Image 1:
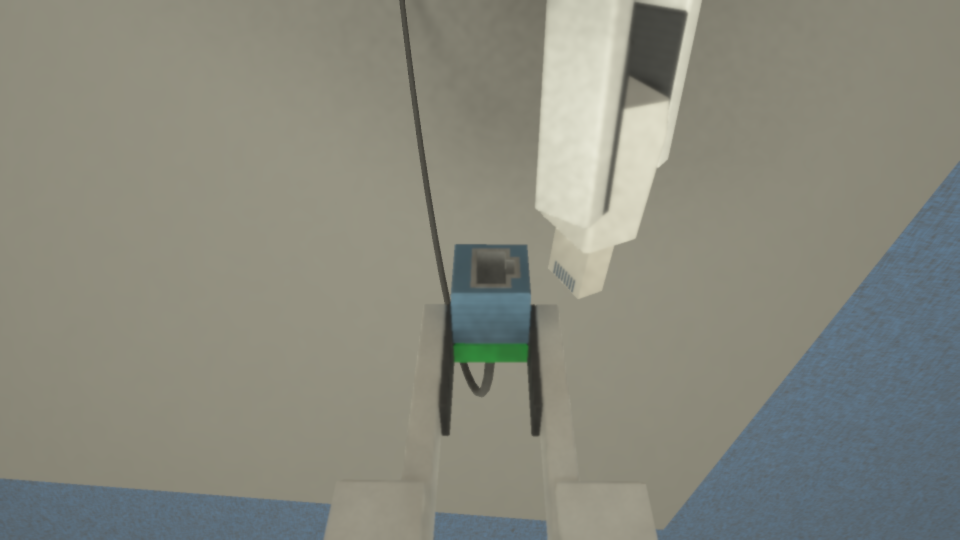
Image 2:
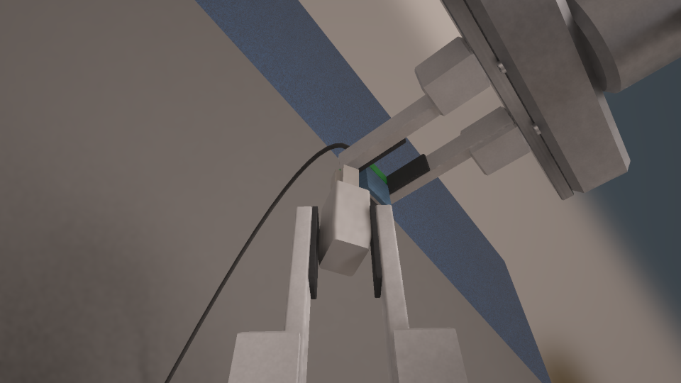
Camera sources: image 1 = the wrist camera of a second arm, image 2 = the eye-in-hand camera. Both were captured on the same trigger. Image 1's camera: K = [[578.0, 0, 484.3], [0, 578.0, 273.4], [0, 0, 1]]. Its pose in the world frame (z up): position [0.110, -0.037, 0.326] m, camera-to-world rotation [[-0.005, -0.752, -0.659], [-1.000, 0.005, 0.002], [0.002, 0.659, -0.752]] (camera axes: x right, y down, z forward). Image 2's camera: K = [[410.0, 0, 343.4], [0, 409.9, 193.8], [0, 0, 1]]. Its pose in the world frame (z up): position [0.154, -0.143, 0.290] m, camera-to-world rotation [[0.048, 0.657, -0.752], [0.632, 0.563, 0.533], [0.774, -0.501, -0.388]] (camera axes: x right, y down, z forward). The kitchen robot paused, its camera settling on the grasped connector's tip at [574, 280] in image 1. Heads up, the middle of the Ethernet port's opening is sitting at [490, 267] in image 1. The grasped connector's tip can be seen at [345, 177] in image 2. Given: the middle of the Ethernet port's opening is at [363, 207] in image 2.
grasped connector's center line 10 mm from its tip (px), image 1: [582, 244]
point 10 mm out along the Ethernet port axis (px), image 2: [365, 223]
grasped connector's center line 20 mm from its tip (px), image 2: [345, 209]
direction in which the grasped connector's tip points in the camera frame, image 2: [0.02, -0.62, 0.78]
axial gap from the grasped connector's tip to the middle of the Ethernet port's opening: 0.6 mm
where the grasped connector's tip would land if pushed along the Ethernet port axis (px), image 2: [345, 176]
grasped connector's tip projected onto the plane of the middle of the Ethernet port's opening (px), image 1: [574, 282]

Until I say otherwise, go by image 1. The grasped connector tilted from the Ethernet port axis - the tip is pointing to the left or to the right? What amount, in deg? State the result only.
4.5° left

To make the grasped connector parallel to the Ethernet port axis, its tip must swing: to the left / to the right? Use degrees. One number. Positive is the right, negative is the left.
+4.5

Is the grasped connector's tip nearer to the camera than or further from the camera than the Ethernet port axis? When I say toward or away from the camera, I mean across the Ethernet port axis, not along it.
nearer

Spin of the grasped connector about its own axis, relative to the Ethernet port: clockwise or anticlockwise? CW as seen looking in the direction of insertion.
anticlockwise

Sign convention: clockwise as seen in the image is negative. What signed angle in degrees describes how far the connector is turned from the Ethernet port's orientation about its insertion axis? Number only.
29.9

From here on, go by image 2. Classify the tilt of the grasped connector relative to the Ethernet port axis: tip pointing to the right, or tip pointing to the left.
right

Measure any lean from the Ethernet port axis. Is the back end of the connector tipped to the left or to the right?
left

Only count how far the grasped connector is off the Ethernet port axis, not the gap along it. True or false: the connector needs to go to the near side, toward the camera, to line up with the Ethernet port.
False

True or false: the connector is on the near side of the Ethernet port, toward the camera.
True
